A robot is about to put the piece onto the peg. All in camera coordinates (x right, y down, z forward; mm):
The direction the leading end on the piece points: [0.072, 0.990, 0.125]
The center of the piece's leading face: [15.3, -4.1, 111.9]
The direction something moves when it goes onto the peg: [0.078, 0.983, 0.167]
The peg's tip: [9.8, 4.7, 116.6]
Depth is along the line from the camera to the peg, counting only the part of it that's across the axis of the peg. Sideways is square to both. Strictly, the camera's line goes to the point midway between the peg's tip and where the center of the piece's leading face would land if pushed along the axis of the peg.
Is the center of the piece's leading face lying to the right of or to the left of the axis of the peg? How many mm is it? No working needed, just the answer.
right, 6 mm
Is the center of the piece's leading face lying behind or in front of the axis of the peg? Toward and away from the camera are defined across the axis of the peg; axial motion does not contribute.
in front
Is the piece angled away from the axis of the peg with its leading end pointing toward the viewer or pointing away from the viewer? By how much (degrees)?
toward, 2 deg
